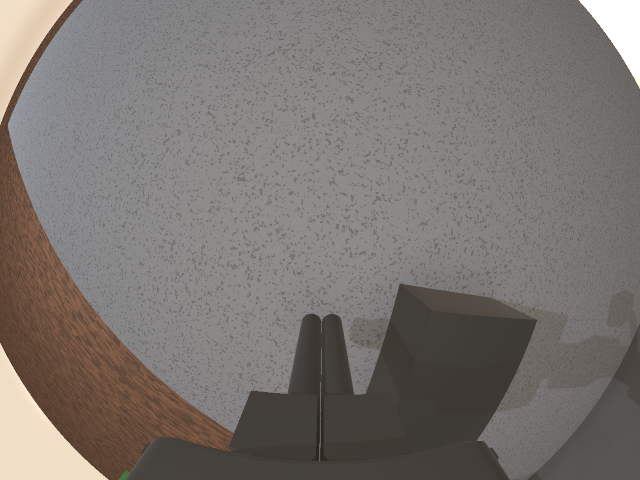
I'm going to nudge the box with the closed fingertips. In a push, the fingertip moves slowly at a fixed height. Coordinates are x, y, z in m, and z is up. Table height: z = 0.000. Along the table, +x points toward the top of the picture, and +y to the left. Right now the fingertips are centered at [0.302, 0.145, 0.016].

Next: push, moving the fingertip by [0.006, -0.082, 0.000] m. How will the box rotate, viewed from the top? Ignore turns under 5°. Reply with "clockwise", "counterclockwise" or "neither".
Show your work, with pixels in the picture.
The push goes from [321, 328] to [436, 314].
In the picture, it goes mostly right.
The center of mass is at [443, 374]. Projected to the push's height, it's at [436, 365].
The push's line passes above the center of mass.
Pushing right, above the center of mass, turns it clockwise.
Answer: clockwise

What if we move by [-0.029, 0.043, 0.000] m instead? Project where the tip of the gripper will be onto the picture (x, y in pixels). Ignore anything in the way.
[261, 361]

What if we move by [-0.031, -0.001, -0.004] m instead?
[322, 363]

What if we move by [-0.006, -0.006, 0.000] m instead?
[329, 336]
